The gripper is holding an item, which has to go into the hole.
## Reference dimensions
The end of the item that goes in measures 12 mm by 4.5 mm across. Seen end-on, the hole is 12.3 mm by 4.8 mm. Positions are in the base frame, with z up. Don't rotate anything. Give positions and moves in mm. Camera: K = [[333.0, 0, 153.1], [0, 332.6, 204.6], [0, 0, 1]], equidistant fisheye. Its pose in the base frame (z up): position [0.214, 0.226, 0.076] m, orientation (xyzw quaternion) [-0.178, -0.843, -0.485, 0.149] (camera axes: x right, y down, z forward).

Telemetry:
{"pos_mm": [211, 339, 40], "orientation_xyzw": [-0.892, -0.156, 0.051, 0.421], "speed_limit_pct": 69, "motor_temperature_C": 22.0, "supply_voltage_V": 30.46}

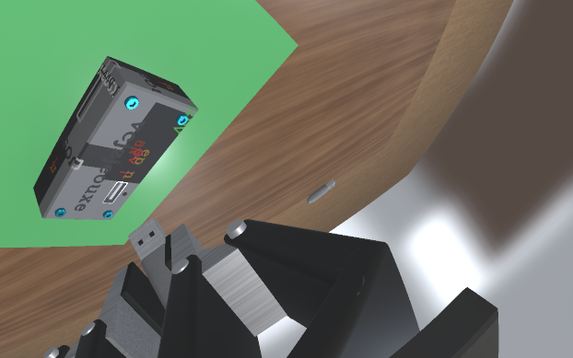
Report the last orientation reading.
[-0.892, -0.156, 0.051, 0.421]

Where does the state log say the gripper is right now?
[211, 339, 40]
